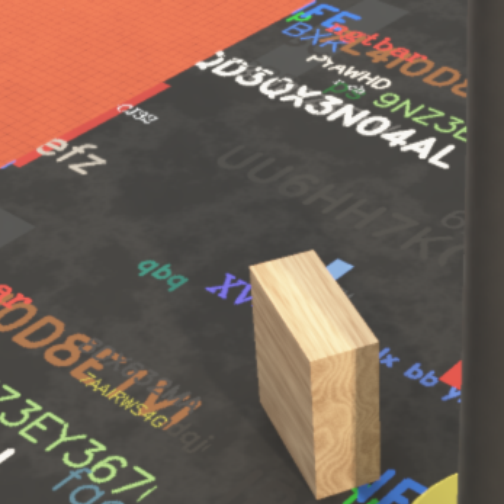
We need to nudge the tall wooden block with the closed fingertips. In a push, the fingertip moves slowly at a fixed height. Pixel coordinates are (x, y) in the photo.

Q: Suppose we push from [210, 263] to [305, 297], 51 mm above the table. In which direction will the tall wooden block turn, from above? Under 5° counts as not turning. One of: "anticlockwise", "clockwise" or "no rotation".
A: clockwise

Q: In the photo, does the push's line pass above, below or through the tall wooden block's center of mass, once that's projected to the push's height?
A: Above it
